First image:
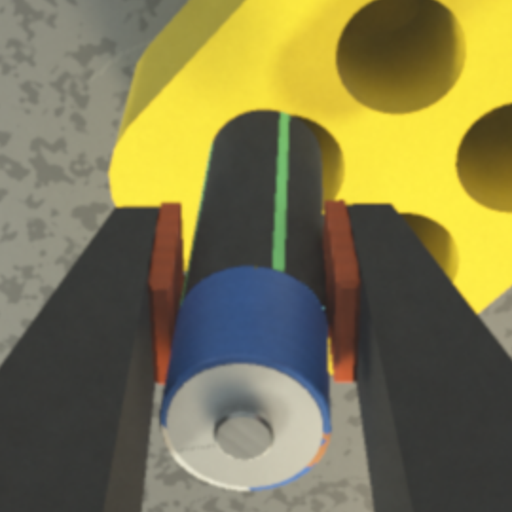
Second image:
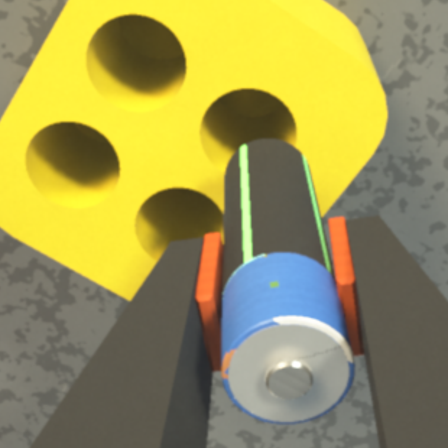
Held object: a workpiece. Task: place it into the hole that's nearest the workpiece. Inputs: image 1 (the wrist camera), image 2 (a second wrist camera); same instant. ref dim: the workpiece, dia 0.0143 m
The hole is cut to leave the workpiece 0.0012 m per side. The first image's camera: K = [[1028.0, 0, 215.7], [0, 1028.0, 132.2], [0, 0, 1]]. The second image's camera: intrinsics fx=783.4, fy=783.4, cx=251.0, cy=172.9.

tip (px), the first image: (265, 159)
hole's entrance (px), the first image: (283, 170)
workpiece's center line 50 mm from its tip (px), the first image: (244, 427)
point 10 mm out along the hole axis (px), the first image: (286, 206)
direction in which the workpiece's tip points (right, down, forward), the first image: [0.08, -0.42, 0.91]
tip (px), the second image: (267, 177)
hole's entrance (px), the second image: (248, 134)
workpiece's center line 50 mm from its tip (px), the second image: (288, 374)
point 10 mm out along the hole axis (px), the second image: (246, 158)
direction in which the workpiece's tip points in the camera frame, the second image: [-0.03, -0.41, 0.91]
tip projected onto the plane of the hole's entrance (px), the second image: (267, 160)
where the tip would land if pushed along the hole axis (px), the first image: (264, 135)

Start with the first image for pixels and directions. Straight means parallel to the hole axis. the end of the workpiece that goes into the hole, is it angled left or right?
right

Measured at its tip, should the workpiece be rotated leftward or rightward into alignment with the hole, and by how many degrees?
Leftward, 3.0°

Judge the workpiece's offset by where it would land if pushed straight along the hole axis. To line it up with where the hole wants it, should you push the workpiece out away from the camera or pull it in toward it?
Push out

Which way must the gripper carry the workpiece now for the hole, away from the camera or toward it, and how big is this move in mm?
Away from the camera, 5 mm.

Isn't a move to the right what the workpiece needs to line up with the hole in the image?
Yes

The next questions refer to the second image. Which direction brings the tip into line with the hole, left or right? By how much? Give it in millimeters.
left, 4 mm

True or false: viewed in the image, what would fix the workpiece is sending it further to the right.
False
